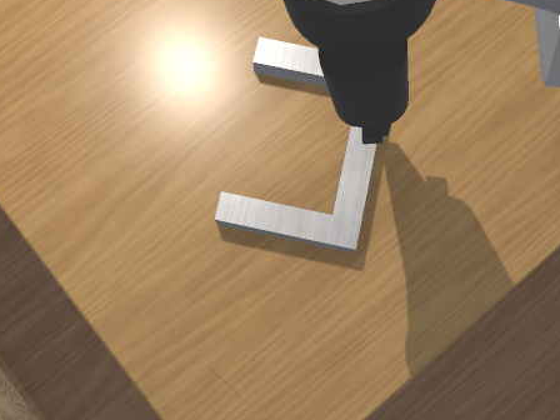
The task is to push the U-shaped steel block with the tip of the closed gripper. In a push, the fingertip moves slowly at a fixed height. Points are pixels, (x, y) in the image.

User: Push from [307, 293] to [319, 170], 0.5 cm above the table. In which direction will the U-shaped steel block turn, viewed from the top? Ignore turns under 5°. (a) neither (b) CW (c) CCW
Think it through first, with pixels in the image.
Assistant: In the image, it goes mostly up.
The center of mass is at [323, 147].
The push's line passes through the center of mass.
Pushing up, through the center of mass, slides it with almost no turn.
Answer: a
